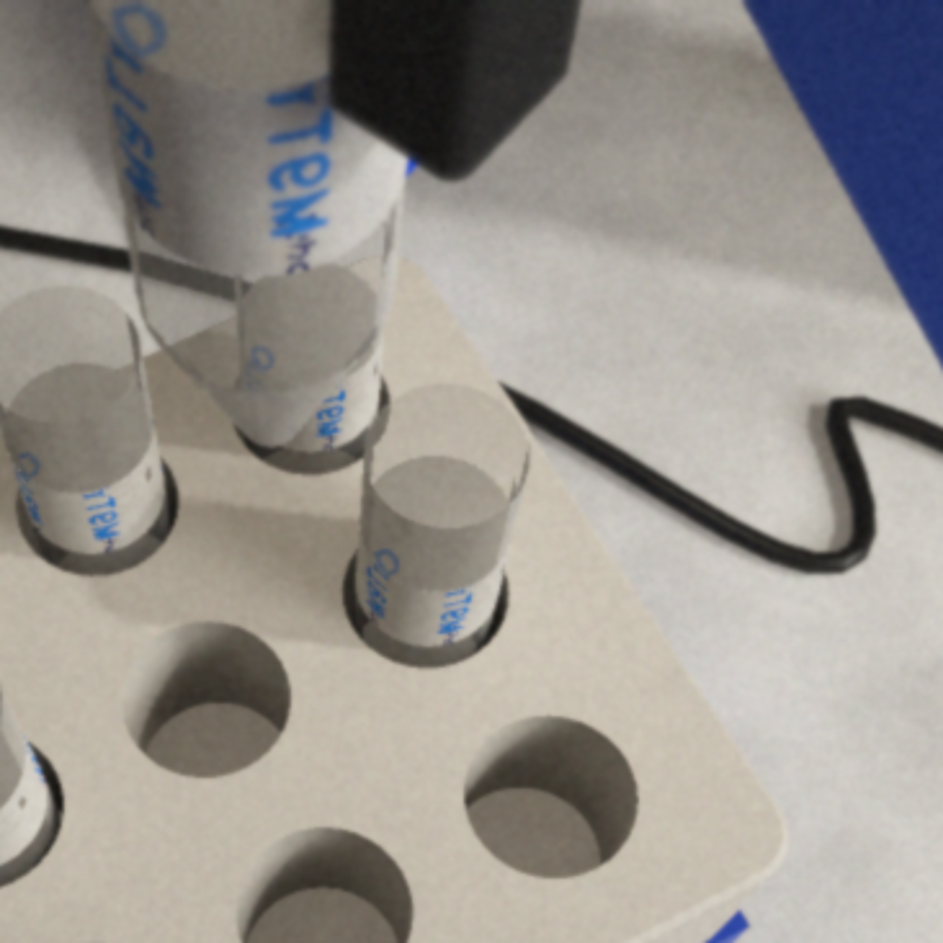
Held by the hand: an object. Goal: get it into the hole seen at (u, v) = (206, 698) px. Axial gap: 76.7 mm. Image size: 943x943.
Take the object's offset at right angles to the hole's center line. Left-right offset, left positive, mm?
-10.2 mm
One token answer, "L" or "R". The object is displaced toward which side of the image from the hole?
R
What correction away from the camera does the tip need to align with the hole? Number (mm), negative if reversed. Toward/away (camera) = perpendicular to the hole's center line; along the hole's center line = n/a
9.6
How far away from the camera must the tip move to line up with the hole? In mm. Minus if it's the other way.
9.6
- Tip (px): (271, 422)
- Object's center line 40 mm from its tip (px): (256, 41)
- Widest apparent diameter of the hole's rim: 170 px
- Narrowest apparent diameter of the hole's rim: 155 px
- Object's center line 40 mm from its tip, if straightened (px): (256, 41)
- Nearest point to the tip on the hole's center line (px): (150, 341)
